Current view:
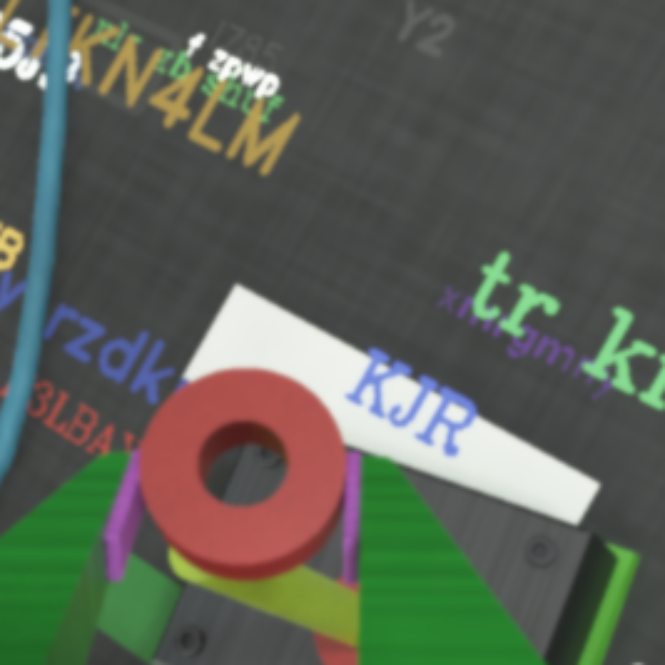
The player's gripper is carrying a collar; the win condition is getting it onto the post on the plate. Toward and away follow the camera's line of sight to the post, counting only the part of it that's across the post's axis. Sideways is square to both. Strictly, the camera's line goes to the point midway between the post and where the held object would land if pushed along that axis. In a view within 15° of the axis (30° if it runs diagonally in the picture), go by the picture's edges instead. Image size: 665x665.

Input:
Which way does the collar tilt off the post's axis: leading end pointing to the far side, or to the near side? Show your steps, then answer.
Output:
Leading end at (248, 486)
10 mm back along its center line: (239, 451)
If it were straight, that would be at (197, 456)
The difference has a component of 31.9 px to the near side
At about 10.97 px/mm, that's 31.9 / 10.97 = 2.9 mm
Its tail end leans asin(2.9 / 10) = 17° that way, so its leading end points to the far side
Answer: Far side

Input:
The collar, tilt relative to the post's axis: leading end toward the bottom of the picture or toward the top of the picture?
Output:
Down

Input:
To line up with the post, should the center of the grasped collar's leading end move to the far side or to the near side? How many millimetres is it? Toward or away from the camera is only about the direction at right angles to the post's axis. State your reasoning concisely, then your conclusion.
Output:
Leading end at (248, 486), post at (198, 549)
Gap along the axis ≈ 28.2 mm
Pushed straight on, it lands at (361, 550)
Its miss has a component of 146.3 px to the near side
Scale that way ≈ 8.54 px/mm
Offset = 146.3 / 8.54 = 17.1 mm
Answer: 17.1 mm to the far side
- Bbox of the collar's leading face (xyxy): [150, 393, 346, 582]
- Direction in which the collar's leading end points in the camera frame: [-0.03, 0.32, 0.95]
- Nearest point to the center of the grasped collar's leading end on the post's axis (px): (59, 487)
